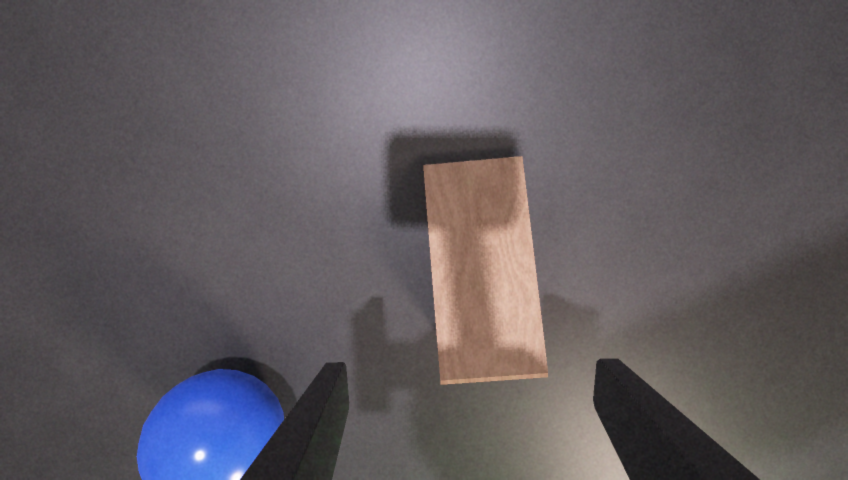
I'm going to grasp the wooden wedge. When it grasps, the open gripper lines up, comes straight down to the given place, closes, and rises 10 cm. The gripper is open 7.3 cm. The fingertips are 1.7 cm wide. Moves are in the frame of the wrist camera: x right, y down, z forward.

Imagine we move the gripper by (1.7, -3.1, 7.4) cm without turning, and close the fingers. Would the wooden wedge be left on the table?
No.

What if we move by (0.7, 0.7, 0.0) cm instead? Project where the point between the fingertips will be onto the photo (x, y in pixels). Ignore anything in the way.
(494, 406)

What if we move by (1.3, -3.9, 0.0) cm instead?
(513, 252)

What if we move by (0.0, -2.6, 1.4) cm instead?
(465, 289)

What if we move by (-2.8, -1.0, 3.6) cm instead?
(385, 325)

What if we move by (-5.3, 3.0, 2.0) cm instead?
(309, 450)

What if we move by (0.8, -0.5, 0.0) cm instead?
(497, 364)

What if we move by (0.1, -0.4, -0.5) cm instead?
(475, 375)
